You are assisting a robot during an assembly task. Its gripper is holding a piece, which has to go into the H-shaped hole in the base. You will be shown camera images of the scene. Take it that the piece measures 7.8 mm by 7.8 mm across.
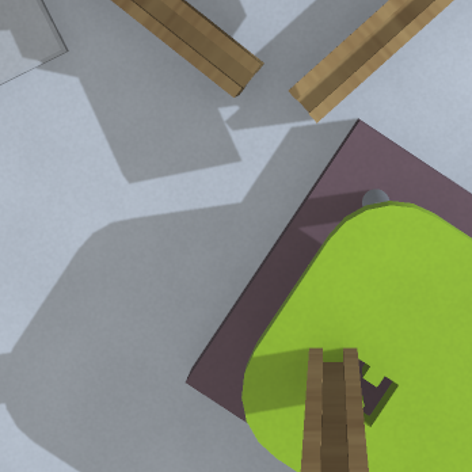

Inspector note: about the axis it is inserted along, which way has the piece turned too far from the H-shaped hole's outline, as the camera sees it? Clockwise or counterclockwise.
counterclockwise
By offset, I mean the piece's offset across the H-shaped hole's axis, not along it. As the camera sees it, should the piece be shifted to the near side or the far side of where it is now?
the far side
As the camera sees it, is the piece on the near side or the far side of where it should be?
the near side
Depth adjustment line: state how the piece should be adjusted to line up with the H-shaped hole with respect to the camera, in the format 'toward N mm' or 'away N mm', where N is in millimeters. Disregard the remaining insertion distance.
away 3.7 mm
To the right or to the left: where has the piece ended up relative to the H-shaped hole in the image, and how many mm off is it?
To the left, 4.7 mm
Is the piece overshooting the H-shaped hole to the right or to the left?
left
